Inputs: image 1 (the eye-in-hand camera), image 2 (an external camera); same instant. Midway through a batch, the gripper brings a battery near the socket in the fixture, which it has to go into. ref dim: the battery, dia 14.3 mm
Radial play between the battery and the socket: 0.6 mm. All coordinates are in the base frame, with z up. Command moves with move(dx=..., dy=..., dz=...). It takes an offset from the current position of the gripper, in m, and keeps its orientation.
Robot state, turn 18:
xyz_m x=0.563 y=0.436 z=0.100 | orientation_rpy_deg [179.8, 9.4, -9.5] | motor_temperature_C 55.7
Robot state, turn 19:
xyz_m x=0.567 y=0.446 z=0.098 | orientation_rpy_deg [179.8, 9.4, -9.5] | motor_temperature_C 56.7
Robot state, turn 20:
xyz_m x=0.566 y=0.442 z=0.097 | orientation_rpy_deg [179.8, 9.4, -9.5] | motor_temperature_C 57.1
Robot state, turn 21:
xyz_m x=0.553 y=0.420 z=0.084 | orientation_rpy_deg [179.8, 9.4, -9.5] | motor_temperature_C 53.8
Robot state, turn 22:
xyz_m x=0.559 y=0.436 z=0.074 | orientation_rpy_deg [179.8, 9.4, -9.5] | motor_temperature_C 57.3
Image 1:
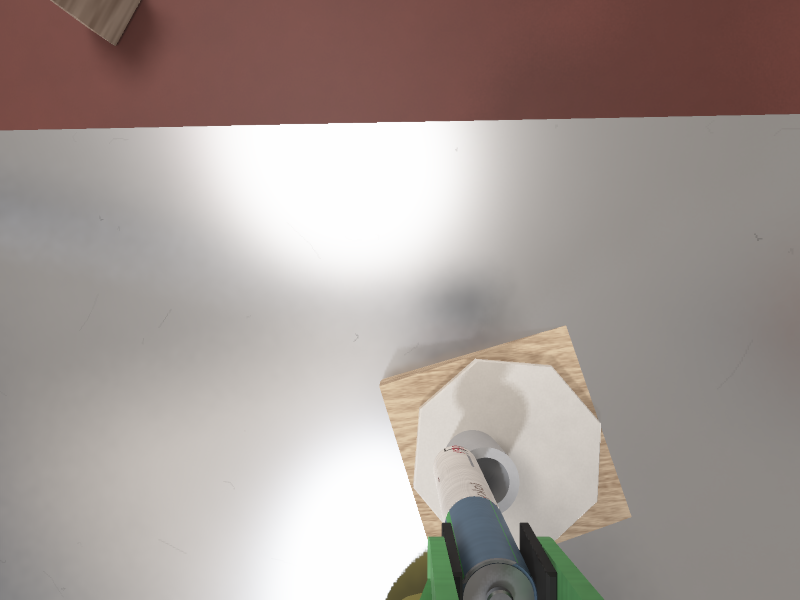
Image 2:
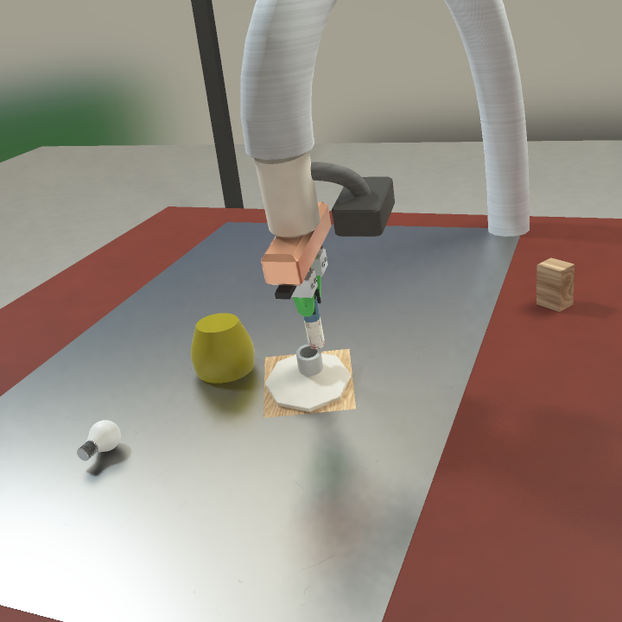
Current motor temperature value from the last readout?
57.3 C
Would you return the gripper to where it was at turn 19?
move(dx=0.008, dy=0.010, dz=0.024)
